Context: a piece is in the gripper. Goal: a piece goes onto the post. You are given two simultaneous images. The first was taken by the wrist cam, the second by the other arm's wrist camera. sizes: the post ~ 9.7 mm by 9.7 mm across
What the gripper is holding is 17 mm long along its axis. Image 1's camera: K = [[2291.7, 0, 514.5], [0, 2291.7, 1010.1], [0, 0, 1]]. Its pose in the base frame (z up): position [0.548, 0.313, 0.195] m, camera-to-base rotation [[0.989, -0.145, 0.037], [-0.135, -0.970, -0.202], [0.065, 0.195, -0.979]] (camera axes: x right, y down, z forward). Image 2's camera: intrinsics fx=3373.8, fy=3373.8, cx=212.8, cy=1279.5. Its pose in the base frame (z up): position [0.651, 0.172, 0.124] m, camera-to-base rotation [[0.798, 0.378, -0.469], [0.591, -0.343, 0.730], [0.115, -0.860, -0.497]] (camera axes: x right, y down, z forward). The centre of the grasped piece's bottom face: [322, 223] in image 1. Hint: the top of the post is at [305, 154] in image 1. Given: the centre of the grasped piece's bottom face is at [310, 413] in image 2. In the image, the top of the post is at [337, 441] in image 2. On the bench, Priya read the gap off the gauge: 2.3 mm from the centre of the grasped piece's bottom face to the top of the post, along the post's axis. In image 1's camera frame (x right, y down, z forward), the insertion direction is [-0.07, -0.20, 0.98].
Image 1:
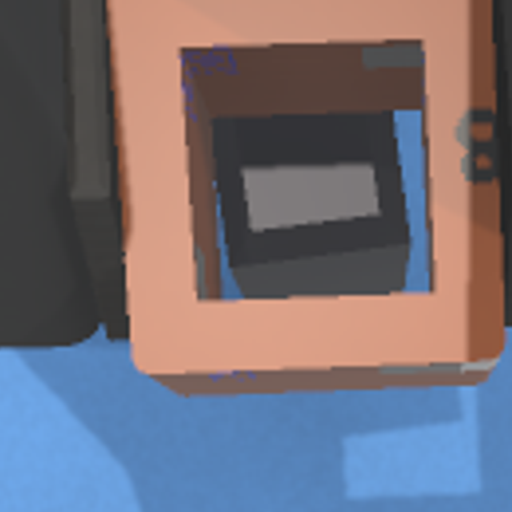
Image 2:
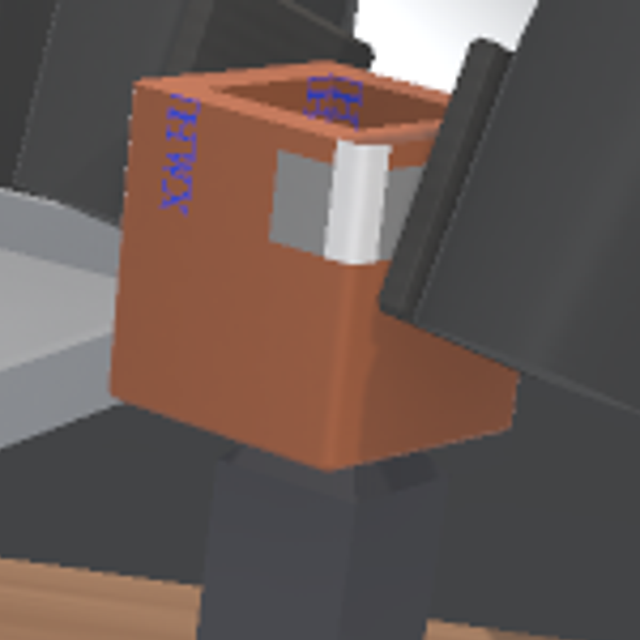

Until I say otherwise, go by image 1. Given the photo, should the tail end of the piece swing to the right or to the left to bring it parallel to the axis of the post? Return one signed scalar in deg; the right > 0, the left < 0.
1

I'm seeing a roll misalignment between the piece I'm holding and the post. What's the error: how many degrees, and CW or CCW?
5° CW

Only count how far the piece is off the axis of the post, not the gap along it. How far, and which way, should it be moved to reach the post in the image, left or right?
0.8 mm left

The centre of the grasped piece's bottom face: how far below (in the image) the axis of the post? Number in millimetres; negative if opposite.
3.7

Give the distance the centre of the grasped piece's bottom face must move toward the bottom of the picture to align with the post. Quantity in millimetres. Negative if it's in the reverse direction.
-3.7
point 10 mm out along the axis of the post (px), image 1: [300, 119]
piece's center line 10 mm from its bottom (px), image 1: [314, 194]
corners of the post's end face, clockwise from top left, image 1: [230, 95], [360, 78], [379, 213], [251, 230]
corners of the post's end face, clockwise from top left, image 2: [256, 435], [323, 417], [418, 447], [352, 466]
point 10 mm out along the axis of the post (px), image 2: [361, 264]
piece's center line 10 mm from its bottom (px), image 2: [330, 231]
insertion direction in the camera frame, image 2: [-0.12, 0.86, 0.50]
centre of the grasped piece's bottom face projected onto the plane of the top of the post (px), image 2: [304, 453]
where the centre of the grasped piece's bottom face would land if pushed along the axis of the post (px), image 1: [322, 229]

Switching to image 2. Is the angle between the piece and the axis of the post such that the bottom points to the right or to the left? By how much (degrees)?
1° right
